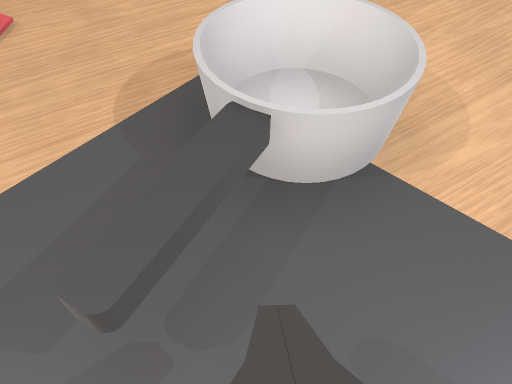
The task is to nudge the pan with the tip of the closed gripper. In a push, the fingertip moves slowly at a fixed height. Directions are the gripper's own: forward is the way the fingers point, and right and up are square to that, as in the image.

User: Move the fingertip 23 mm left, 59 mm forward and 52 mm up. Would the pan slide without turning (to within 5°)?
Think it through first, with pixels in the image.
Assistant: The push goes from (276, 319) to (209, 138).
In the image, it goes mostly up.
The center of mass is at (295, 99). Projected to the push's height, it's at (300, 58).
The push's line passes left of the center of mass.
Pushing up, left of the center of mass, turns it clockwise.
Answer: No.
